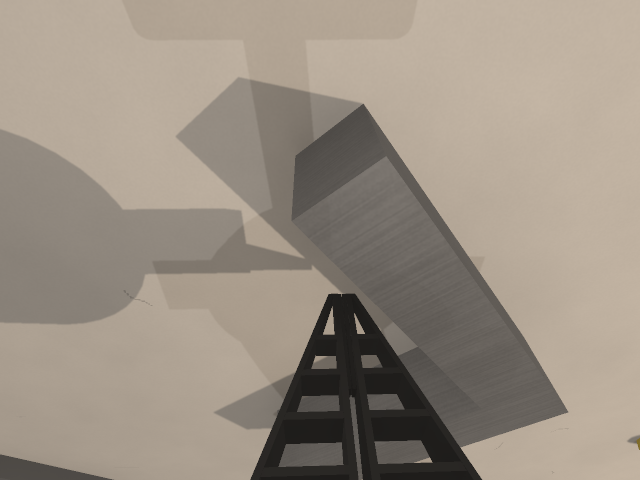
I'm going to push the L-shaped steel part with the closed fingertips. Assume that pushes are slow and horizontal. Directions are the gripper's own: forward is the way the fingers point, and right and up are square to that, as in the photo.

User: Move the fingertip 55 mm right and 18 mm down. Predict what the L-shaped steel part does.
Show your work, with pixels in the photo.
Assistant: The push goes from (341, 298) to (490, 331).
In the photo, it goes mostly right.
The center of mass is at (408, 362). Projected to the push's height, it's at (407, 357).
The push's line passes above the center of mass.
Pushing right, above the center of mass, turns it clockwise.
Answer: It slides, and turns clockwise by about 25° (seen from above).
